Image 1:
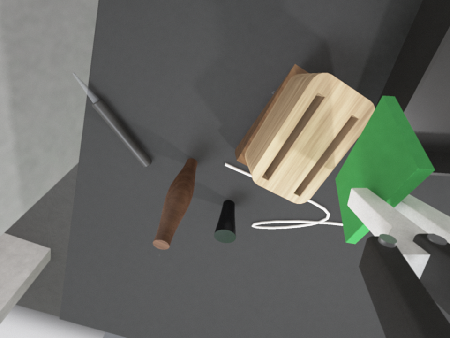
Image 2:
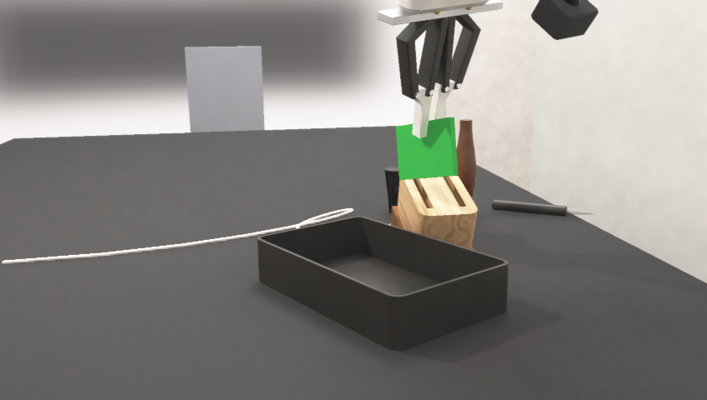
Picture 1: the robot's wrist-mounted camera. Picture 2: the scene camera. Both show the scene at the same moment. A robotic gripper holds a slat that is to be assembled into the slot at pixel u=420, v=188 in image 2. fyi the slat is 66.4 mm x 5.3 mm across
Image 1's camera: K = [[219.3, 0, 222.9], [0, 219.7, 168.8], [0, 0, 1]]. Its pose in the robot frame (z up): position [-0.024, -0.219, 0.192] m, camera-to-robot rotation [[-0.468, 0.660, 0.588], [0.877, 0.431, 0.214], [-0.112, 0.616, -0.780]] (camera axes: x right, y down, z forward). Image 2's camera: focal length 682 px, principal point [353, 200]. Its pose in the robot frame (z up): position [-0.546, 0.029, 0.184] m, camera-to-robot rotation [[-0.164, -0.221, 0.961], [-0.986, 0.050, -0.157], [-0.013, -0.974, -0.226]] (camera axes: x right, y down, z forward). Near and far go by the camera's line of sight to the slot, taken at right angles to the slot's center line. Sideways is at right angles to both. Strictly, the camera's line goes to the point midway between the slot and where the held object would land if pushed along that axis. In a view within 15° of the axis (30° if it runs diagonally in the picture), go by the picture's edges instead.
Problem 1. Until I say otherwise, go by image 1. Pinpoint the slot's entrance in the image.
[324, 158]
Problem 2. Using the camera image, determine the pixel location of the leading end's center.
[359, 145]
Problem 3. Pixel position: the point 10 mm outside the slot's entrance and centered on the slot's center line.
[331, 163]
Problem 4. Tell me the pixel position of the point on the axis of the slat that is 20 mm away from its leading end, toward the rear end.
[366, 170]
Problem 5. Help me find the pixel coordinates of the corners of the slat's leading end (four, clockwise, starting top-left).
[382, 95], [394, 96], [343, 179], [335, 178]
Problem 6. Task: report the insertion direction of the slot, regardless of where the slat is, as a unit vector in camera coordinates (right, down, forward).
[-0.04, -0.39, 0.92]
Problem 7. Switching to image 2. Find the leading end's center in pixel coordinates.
[427, 178]
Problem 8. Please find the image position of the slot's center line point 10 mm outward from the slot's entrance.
[421, 178]
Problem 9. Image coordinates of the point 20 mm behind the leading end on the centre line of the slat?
[425, 154]
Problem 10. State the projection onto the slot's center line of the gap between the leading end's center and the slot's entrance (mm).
21
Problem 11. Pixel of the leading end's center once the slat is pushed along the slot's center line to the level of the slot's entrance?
[425, 198]
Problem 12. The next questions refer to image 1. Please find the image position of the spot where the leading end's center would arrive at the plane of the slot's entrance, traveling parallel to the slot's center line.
[341, 136]
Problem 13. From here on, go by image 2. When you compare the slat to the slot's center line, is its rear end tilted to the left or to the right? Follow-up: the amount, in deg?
10 deg left
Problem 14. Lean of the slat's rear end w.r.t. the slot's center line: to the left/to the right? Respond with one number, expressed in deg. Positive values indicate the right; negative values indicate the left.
-10
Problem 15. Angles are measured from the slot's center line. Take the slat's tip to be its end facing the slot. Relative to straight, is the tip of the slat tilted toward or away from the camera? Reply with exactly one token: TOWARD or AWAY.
TOWARD
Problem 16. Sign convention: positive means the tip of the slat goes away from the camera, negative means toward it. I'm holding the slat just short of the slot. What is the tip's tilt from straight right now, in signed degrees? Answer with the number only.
-29
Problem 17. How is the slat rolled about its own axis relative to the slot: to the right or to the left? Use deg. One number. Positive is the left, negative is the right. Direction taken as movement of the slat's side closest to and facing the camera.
-29
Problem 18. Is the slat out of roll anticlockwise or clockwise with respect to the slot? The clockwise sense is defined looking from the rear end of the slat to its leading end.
anticlockwise
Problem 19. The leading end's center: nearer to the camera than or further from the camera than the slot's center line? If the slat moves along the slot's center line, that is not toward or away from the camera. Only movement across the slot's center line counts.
nearer
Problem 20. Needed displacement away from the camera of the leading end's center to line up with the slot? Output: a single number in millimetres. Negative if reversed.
17
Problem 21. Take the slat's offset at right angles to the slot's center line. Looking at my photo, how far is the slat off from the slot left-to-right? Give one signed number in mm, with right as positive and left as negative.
+5 mm
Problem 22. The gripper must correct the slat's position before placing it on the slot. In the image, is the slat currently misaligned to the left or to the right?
To the right
